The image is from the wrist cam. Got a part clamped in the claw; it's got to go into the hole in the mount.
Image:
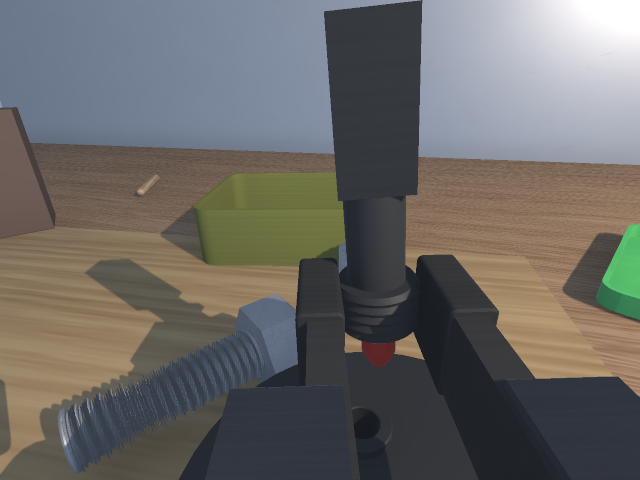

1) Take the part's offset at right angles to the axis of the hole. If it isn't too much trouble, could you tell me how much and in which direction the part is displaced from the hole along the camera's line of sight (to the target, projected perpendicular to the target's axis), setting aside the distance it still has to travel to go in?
9 mm away from the camera
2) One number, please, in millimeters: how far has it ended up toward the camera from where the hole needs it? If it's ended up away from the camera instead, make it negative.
-9 mm
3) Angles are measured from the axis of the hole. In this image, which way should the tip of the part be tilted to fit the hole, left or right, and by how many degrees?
Left, 4 degrees
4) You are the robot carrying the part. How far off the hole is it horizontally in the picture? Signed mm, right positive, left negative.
+4 mm
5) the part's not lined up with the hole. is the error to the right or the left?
to the right
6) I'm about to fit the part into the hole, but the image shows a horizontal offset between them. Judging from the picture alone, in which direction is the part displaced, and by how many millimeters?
Right, 4 mm.
